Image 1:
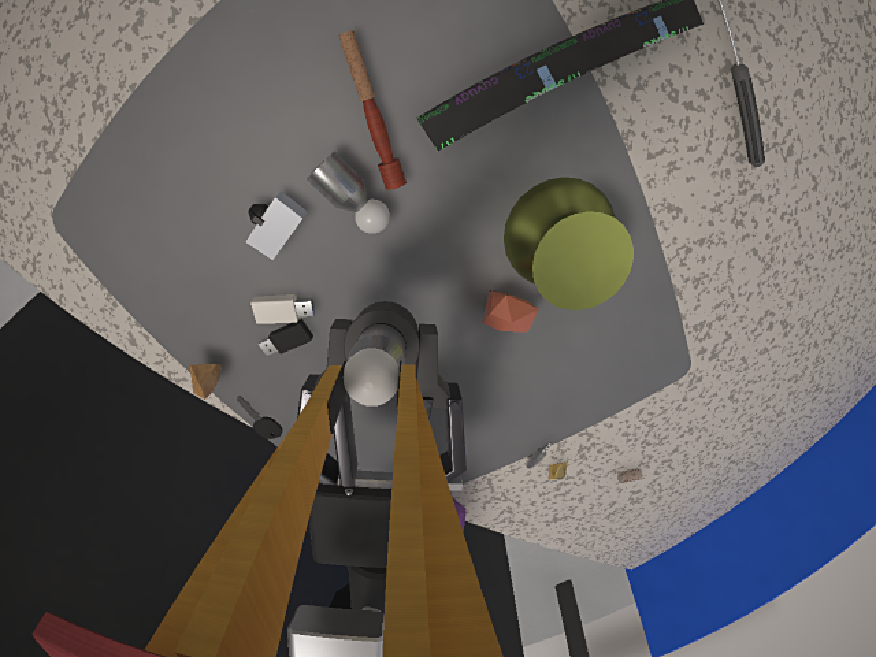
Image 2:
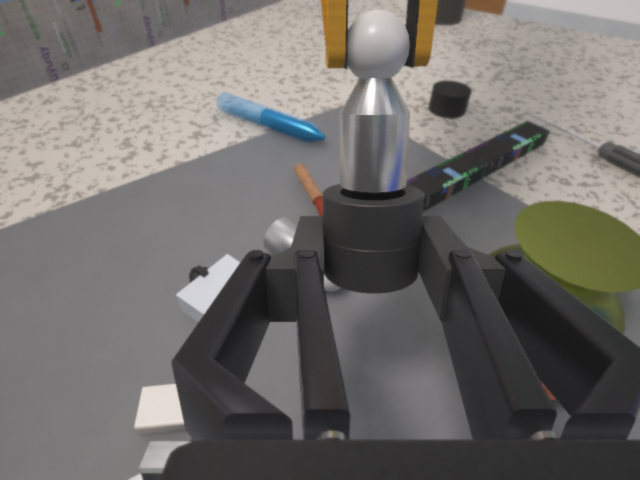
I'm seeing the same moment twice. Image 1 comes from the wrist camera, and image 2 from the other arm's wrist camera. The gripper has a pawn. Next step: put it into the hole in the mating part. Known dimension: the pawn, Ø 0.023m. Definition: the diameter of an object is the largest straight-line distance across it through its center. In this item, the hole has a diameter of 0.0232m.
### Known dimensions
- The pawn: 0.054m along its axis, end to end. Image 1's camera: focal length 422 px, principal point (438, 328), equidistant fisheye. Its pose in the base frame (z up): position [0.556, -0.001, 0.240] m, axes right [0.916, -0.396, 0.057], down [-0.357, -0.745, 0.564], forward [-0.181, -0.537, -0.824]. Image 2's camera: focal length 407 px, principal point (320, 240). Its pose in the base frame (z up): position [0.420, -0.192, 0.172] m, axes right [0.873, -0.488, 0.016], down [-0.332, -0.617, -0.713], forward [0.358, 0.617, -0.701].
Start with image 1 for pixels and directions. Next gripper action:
It's lined up and straight, so push it straight in.
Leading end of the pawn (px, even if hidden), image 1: (381, 348)
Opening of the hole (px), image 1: (381, 347)
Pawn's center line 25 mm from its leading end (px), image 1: (376, 363)
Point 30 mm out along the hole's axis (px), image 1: (375, 364)
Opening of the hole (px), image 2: (372, 191)
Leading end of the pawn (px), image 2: (372, 185)
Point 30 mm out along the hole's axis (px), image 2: (375, 102)
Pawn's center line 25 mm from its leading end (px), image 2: (374, 111)
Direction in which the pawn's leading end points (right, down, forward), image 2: [0.02, 0.93, 0.36]
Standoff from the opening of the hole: 2.2 mm
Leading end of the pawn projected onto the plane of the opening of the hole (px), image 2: (372, 191)
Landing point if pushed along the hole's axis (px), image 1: (381, 347)
